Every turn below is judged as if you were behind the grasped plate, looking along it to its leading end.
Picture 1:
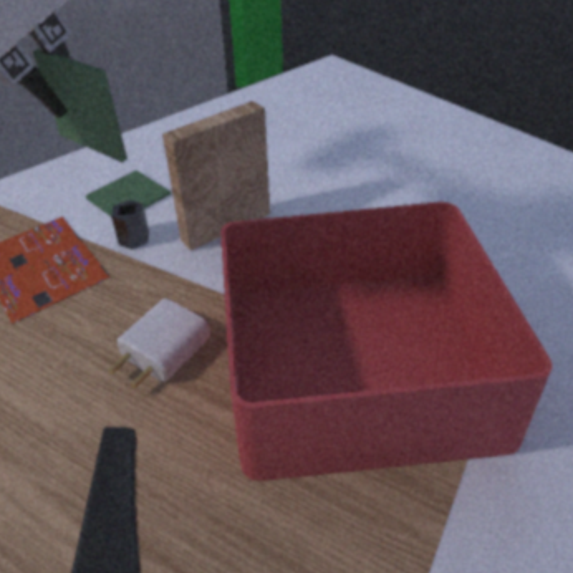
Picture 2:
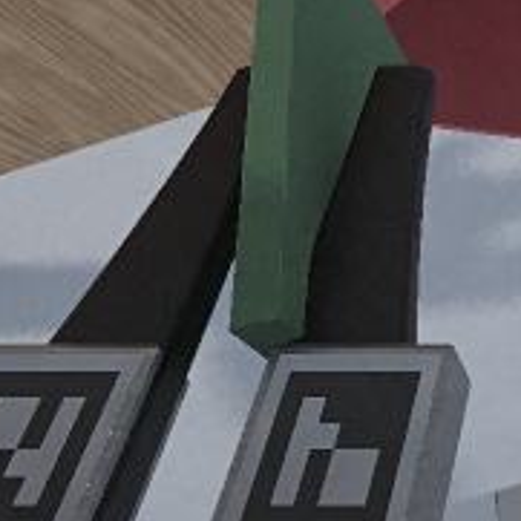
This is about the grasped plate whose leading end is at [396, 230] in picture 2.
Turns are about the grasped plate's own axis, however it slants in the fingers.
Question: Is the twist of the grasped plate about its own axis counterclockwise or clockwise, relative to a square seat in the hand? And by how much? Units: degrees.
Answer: 15° counterclockwise
